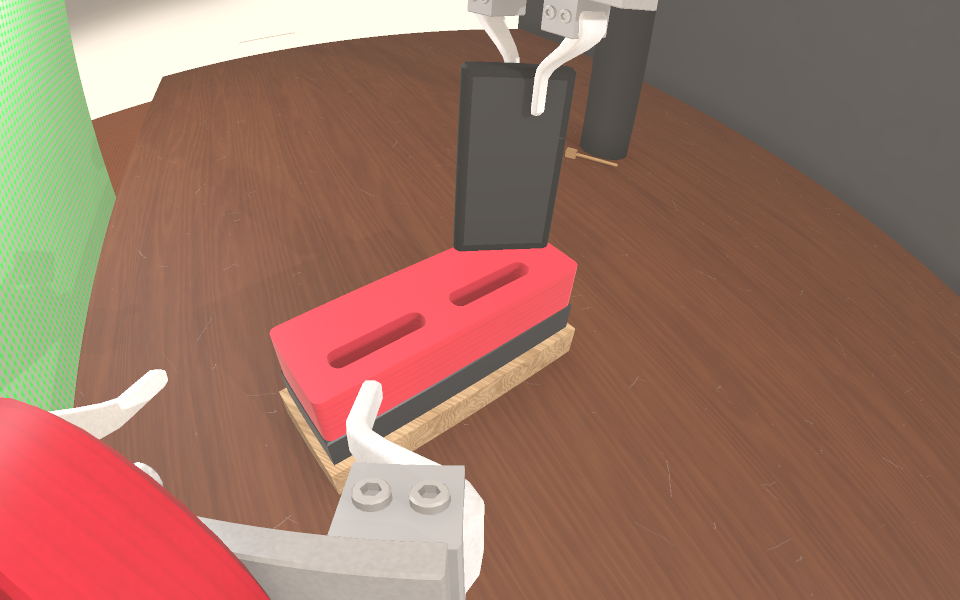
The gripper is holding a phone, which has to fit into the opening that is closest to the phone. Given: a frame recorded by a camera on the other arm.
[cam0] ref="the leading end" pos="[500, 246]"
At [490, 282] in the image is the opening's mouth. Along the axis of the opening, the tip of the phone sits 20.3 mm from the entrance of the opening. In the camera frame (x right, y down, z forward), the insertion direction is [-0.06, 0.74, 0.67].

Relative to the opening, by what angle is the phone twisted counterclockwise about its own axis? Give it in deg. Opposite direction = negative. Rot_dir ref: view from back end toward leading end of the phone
-31
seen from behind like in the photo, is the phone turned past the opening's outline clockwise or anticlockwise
clockwise
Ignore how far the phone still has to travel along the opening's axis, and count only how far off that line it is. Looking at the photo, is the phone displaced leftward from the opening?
No
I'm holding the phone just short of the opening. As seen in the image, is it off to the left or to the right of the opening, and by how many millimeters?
To the right, 3 mm
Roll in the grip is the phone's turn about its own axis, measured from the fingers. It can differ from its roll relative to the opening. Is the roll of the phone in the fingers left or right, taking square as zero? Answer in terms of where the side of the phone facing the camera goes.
left
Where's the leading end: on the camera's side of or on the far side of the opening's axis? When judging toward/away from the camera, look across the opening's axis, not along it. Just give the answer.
far side
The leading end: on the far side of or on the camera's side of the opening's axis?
far side
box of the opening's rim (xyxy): [444, 260, 533, 308]
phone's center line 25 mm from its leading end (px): [505, 207]
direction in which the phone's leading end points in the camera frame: [-0.06, 0.74, 0.67]
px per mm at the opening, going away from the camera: 1.1
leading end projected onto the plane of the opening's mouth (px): [497, 274]
